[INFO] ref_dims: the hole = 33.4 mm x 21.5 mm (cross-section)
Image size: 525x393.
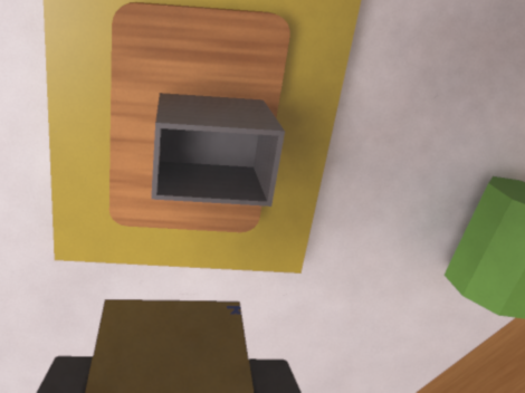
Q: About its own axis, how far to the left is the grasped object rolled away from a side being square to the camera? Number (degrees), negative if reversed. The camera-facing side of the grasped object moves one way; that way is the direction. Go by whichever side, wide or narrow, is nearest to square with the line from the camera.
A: 1

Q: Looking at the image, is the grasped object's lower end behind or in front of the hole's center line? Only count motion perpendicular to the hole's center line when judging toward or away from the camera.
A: behind

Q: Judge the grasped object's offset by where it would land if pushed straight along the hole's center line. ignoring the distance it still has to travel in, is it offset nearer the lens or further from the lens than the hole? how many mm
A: further from the lens, 27.9 mm

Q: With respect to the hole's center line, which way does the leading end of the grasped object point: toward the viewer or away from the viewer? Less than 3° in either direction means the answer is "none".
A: toward

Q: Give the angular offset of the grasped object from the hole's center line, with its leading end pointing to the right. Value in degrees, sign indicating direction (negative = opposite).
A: 1

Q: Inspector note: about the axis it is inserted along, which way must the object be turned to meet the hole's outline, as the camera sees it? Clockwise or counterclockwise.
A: clockwise

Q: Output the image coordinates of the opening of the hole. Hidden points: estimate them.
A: (215, 166)

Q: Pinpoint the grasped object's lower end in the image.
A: (172, 325)

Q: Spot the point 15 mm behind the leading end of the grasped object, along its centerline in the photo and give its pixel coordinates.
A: (170, 388)

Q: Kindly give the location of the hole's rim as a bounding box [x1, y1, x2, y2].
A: [156, 128, 278, 201]

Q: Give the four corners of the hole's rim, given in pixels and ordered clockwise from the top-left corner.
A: (160, 128), (278, 135), (267, 201), (156, 195)

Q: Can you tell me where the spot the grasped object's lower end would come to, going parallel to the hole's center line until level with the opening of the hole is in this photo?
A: (173, 249)
